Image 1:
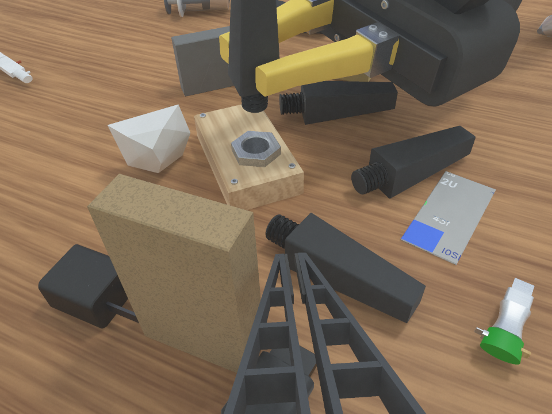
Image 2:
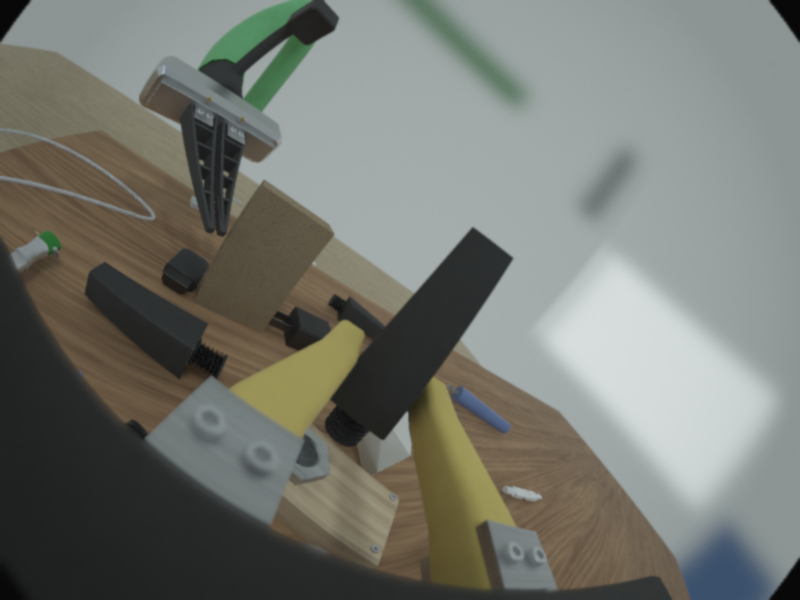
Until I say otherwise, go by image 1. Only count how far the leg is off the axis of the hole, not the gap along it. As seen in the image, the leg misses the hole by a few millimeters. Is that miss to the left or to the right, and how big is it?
To the right, 1.0 mm
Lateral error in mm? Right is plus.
1.0 mm
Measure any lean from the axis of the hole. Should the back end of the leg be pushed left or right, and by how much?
Left, 3°
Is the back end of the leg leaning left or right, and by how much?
Right, 3°
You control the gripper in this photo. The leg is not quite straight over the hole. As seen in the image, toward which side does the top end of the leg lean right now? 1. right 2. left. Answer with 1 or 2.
1
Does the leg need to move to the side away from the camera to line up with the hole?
No
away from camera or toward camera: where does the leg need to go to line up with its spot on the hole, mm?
toward camera, 5.9 mm
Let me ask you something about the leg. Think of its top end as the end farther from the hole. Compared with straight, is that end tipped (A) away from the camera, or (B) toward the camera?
B
